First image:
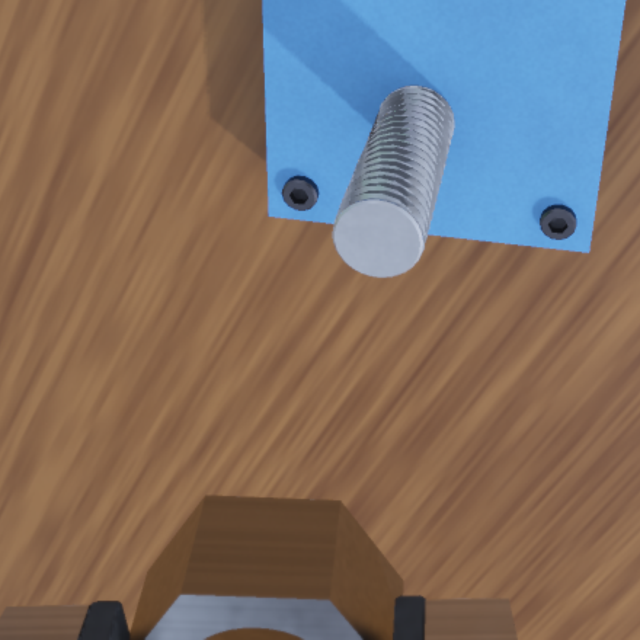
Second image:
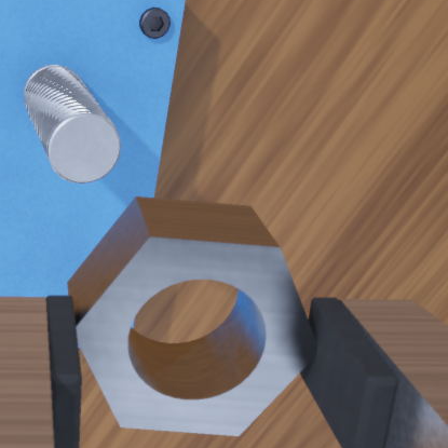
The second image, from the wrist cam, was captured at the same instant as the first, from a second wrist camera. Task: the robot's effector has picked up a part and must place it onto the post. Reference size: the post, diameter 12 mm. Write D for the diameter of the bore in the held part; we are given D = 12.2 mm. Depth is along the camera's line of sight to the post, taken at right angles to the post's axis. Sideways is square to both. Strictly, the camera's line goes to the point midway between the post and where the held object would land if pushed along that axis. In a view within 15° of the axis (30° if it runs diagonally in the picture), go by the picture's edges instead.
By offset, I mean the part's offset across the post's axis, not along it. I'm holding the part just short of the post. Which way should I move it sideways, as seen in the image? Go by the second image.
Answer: Left.

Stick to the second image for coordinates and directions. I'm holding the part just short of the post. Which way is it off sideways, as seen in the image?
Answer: Right.

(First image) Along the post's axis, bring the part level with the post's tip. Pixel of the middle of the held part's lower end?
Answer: (378, 255)

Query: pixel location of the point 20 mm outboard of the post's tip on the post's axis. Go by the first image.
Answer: (345, 338)

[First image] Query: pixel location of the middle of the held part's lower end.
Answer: (276, 573)

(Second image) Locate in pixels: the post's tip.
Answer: (85, 149)

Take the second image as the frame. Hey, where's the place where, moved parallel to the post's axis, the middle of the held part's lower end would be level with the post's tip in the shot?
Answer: (85, 136)

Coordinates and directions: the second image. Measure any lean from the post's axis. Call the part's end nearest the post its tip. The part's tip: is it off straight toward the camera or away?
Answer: Away, by 5°.

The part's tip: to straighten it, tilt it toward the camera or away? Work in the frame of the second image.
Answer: Toward, by 5°.

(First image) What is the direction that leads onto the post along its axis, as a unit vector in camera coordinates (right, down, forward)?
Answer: [0.11, -0.50, 0.86]

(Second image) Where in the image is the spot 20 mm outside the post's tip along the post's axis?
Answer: (111, 196)

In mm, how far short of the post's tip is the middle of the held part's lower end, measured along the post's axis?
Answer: 51 mm

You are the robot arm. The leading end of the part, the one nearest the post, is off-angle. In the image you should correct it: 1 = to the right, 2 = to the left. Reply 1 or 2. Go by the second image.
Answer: 2

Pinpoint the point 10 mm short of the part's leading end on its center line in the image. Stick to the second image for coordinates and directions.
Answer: (196, 340)

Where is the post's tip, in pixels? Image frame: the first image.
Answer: (377, 240)

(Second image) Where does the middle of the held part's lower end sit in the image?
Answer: (177, 289)

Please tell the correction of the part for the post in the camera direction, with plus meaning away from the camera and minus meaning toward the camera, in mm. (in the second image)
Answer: +2 mm

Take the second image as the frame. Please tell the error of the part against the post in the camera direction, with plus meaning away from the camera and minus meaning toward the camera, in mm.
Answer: -2 mm

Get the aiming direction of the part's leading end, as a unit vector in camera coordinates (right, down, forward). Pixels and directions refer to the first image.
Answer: [-0.01, -0.53, 0.85]

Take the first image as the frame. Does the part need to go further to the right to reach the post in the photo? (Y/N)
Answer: N
